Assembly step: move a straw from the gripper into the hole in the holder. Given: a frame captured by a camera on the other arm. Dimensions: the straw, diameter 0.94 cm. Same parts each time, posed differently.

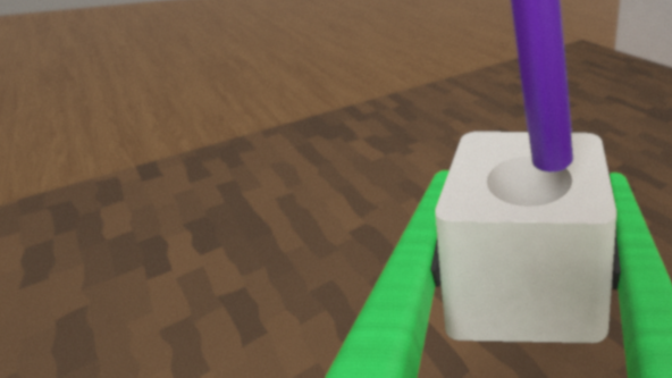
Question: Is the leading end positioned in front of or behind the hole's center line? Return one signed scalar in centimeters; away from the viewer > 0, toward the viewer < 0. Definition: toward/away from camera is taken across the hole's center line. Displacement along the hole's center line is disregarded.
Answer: 0.0

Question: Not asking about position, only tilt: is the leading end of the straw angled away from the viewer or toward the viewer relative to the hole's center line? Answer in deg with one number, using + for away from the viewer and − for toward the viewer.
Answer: +3

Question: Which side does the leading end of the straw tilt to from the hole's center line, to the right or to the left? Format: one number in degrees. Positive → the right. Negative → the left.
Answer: +6
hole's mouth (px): [529, 179]

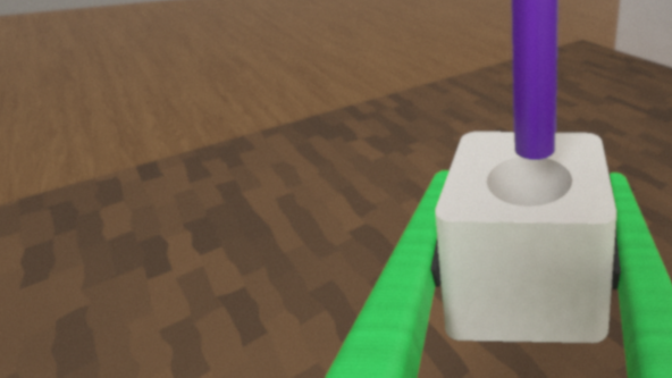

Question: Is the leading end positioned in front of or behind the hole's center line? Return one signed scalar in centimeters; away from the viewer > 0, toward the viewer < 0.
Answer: +0.3

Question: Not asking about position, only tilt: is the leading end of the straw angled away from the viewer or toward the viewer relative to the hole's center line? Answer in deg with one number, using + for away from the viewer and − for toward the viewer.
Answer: 0

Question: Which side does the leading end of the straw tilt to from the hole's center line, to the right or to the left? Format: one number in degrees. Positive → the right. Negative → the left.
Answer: 0
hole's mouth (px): [529, 179]

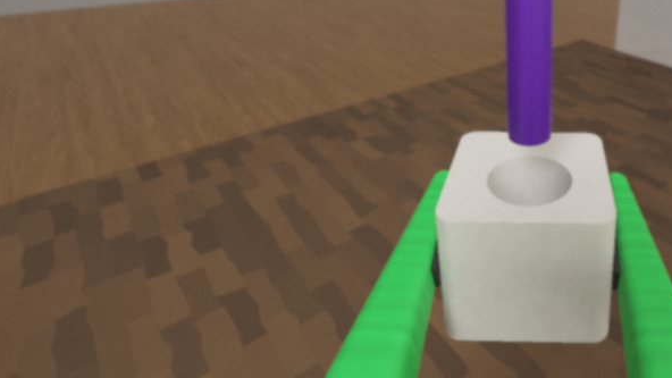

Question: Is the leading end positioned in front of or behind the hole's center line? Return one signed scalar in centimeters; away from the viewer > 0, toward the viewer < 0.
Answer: 0.0

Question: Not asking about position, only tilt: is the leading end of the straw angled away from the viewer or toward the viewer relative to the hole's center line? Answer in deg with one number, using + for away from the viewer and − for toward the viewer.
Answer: 0

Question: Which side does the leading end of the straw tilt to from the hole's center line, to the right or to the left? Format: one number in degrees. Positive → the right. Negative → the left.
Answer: 0
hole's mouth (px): [529, 179]

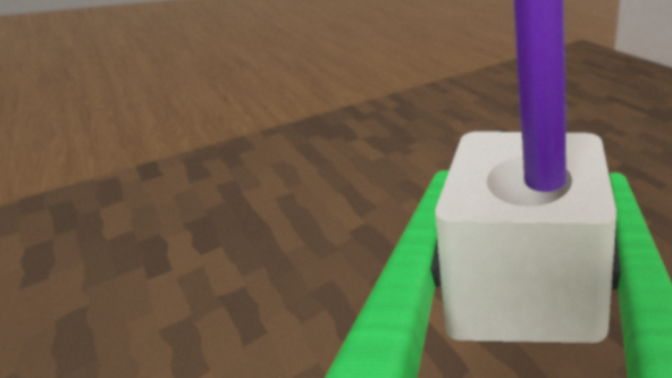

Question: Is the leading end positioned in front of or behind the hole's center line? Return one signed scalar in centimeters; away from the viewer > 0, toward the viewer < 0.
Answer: -0.3

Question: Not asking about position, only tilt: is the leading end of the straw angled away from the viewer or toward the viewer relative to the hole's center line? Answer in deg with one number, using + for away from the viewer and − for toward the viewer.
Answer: 0

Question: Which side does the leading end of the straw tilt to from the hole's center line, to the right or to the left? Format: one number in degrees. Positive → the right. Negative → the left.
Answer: +2
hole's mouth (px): [529, 179]

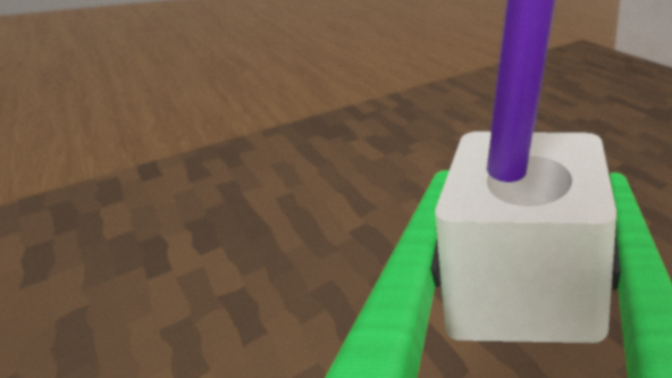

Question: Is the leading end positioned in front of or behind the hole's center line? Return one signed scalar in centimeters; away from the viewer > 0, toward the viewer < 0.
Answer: +0.3

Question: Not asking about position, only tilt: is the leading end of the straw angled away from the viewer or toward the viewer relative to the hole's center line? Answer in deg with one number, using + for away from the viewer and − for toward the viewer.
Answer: +3

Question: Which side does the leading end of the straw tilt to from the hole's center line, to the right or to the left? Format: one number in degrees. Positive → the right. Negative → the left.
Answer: -8
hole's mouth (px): [529, 179]

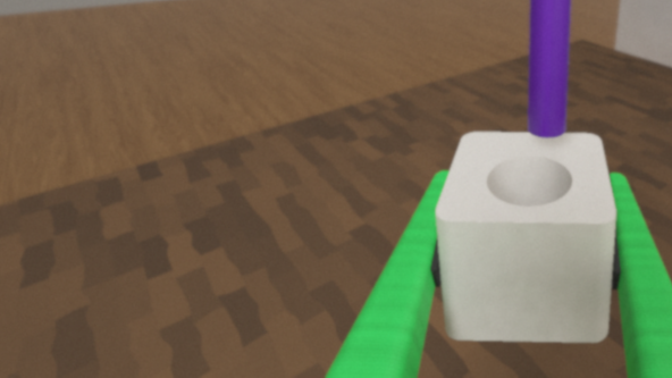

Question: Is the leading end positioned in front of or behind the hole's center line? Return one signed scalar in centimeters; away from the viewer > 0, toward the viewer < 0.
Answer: +1.4

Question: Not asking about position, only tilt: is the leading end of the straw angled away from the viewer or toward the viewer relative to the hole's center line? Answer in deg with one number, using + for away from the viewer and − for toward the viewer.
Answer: -3

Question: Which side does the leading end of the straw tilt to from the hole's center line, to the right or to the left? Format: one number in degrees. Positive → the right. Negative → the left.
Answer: -1
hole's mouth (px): [529, 179]

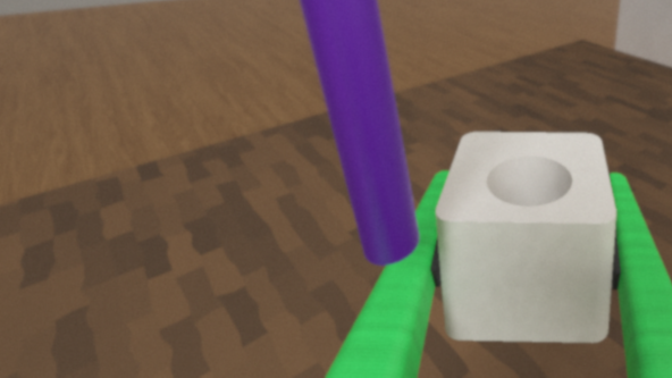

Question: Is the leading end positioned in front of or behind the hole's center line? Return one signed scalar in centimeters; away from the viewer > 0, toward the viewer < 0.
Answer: -1.8

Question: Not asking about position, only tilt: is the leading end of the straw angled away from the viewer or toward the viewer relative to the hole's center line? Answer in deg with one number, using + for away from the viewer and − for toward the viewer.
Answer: +6

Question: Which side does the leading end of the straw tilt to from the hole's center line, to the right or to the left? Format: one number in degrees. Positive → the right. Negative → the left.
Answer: +3
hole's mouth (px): [529, 179]
